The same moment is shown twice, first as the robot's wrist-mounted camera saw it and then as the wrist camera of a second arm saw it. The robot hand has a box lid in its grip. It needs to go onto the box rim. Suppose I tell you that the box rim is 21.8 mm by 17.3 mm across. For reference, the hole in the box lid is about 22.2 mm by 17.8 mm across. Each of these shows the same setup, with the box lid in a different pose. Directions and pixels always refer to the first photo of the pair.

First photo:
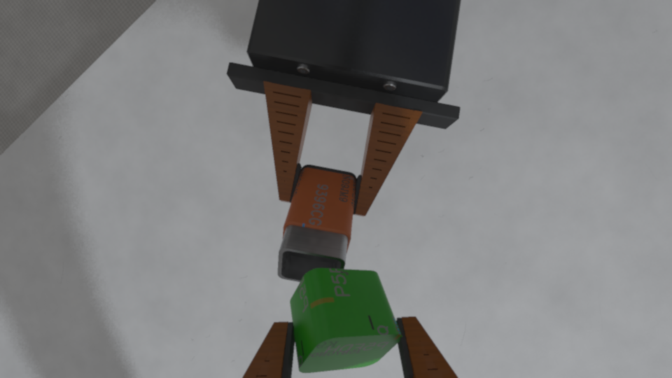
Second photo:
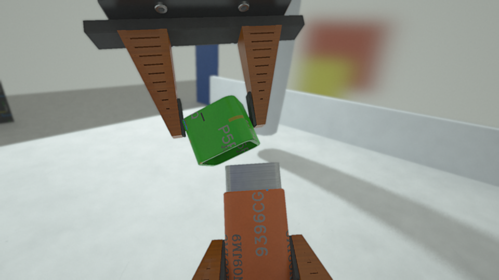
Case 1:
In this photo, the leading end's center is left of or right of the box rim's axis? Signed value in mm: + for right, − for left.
9

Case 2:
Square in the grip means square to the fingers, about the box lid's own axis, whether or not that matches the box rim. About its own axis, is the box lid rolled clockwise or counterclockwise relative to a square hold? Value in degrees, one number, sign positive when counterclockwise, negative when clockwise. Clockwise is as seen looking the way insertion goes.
-26

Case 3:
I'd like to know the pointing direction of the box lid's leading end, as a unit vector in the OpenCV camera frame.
[-0.23, -0.66, 0.72]

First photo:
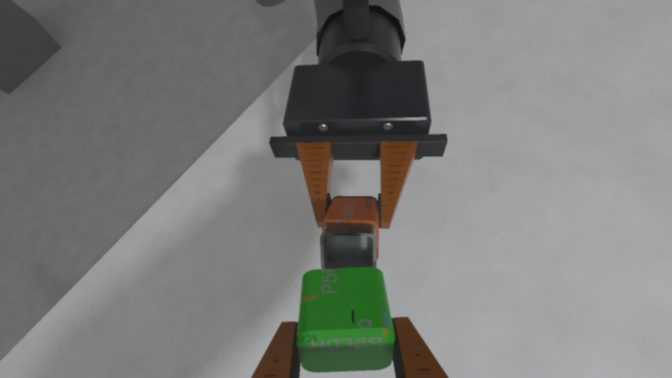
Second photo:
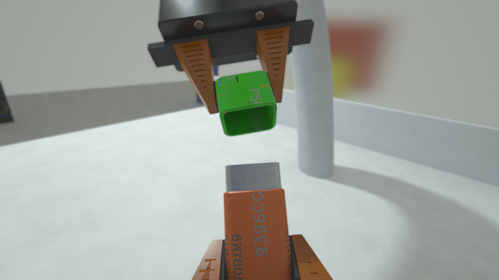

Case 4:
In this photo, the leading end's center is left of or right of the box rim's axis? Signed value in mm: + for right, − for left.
0

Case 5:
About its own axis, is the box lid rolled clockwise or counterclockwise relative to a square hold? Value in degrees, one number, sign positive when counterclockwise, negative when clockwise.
0

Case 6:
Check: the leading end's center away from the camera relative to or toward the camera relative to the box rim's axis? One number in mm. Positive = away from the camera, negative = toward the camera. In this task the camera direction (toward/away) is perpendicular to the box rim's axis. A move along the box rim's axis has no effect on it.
2

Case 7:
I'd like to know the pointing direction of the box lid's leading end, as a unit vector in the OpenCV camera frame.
[-0.02, -0.55, 0.83]

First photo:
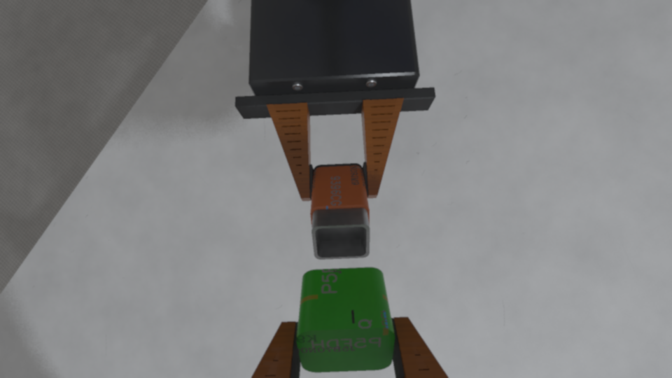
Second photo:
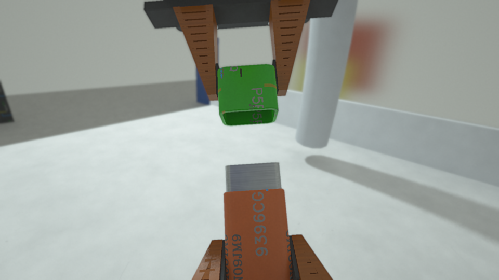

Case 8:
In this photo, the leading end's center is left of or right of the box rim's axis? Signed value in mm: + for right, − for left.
0

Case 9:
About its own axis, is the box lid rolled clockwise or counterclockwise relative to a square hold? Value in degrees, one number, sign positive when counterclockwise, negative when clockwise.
0

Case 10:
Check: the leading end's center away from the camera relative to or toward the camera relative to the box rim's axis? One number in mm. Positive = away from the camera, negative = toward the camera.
0

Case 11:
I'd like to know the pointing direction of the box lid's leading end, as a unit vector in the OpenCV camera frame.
[-0.02, -0.55, 0.83]

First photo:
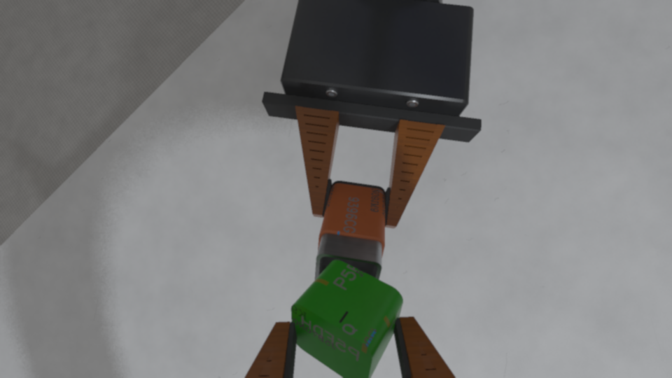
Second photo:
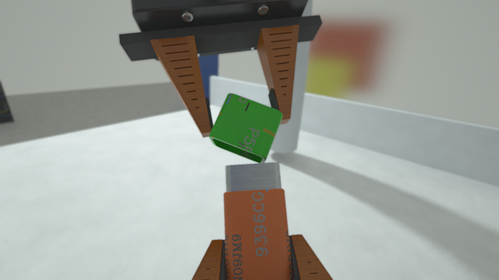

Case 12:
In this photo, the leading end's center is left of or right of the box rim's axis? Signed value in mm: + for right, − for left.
6

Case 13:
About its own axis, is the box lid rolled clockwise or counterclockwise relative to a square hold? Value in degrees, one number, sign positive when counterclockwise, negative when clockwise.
-6

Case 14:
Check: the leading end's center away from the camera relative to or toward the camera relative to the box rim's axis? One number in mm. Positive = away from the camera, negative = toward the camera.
0

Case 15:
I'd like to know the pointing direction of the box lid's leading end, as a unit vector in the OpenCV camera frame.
[0.54, -0.43, 0.73]

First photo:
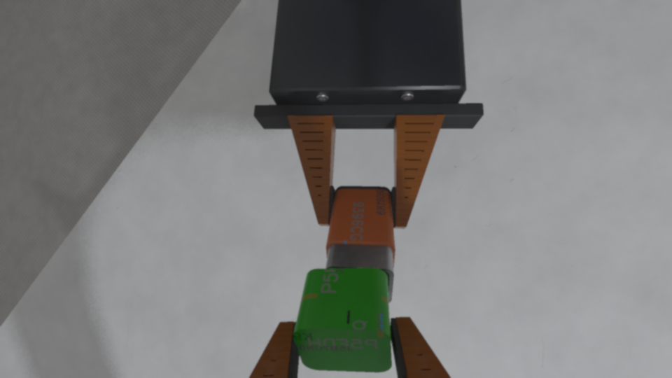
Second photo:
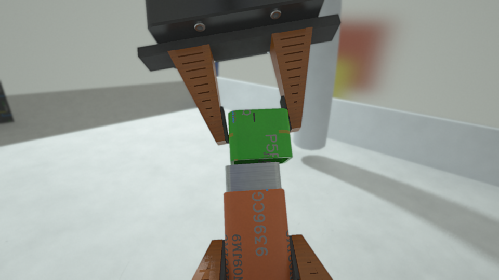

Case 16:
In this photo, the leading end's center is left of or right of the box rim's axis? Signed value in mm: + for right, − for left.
-3

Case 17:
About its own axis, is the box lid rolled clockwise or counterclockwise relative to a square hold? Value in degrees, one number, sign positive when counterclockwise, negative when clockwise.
5

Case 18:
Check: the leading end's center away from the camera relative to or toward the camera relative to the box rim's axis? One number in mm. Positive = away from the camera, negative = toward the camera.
0

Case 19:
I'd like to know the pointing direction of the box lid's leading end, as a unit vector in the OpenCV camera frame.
[0.09, -0.56, 0.82]
